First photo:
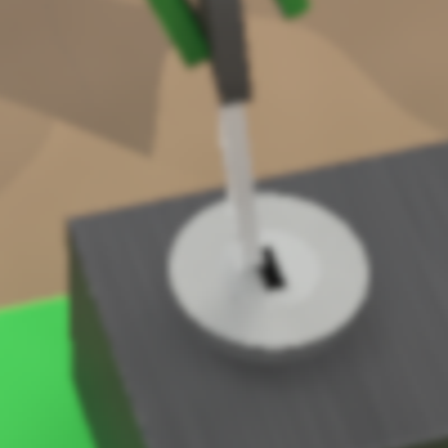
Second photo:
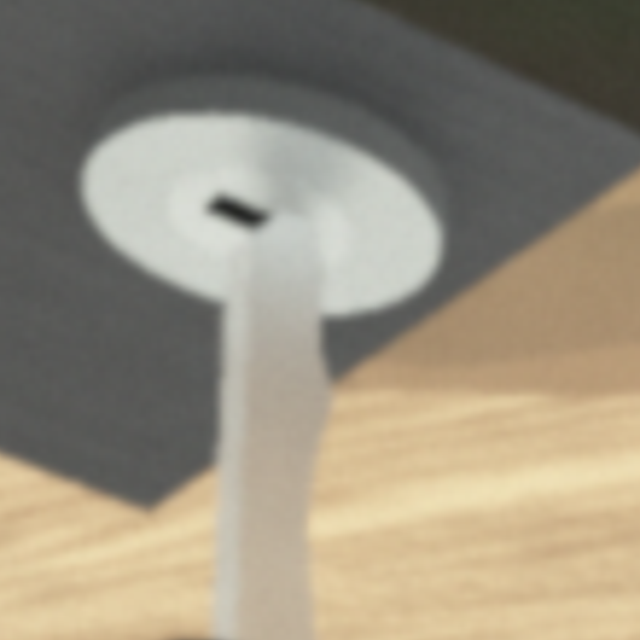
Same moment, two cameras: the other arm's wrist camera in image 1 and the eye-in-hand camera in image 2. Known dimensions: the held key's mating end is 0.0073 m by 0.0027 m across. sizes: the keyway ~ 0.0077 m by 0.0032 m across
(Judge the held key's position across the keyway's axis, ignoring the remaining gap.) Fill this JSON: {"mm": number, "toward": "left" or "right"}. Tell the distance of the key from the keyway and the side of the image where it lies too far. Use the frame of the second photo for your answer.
{"mm": 1.6, "toward": "right"}
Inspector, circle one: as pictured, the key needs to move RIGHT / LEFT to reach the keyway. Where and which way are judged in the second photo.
Left
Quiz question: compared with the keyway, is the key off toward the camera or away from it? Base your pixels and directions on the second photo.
Toward it
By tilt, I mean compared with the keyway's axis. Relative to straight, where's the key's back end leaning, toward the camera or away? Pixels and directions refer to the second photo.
It's leaning toward the camera.
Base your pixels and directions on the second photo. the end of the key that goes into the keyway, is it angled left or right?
left
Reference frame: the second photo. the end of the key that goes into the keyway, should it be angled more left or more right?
right
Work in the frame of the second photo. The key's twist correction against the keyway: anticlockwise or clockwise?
The twist correction is anticlockwise.
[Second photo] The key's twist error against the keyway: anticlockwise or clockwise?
The twist error is clockwise.
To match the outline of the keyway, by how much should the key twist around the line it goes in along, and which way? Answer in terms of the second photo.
Anticlockwise, 8°.
